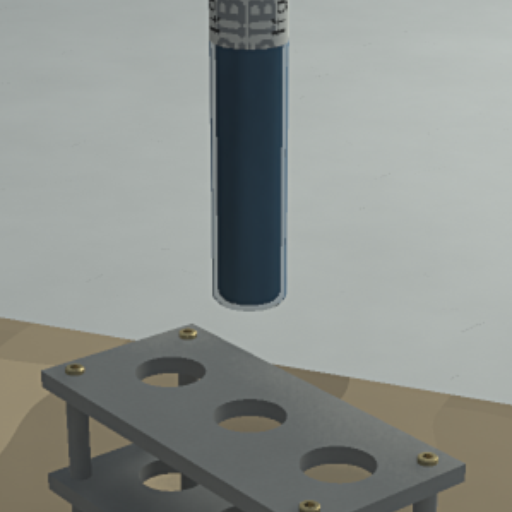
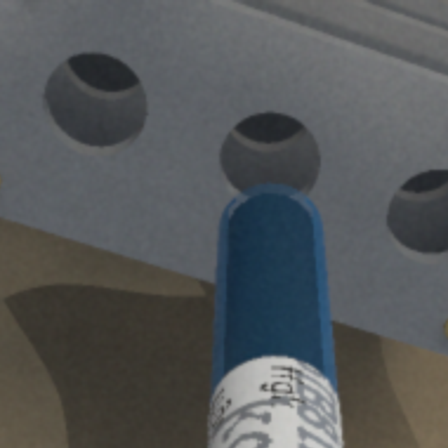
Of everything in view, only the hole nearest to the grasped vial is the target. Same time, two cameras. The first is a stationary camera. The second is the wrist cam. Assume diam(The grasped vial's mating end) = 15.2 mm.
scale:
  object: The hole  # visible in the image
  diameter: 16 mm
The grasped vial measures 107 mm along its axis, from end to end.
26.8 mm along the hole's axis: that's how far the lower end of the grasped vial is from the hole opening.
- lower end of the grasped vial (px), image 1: [249, 298]
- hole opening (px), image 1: [249, 415]
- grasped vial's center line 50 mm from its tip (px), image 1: [249, 54]
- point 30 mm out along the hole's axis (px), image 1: [249, 283]
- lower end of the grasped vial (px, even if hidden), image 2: [270, 231]
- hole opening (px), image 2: [269, 162]
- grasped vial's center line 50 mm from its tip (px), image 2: [274, 403]
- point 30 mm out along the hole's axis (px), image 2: [271, 241]
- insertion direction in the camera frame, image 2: [0.00, -0.61, 0.79]
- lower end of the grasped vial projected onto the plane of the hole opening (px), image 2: [269, 162]
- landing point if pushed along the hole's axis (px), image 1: [249, 415]
